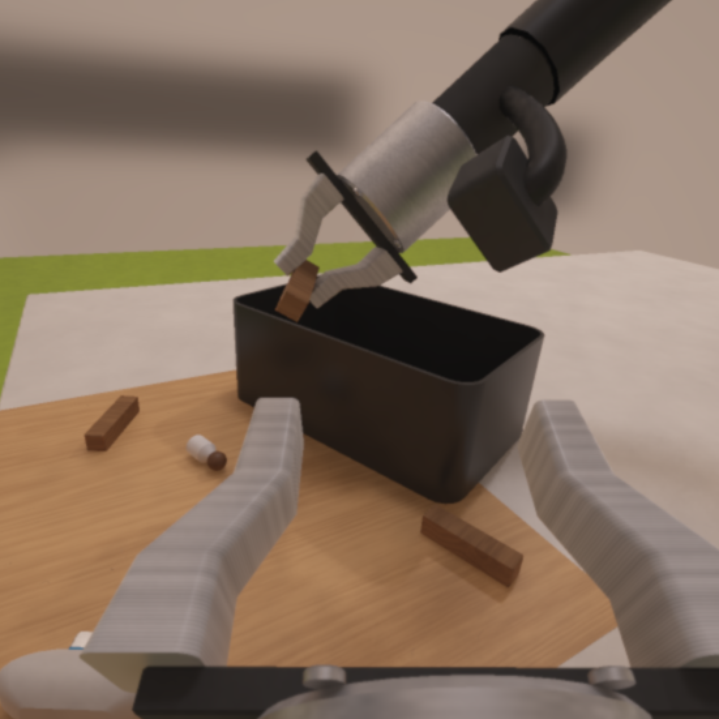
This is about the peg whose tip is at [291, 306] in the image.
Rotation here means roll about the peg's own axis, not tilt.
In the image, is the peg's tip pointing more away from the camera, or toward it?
toward
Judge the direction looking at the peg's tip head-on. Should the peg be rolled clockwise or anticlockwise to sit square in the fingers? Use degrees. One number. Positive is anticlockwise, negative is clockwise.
-19
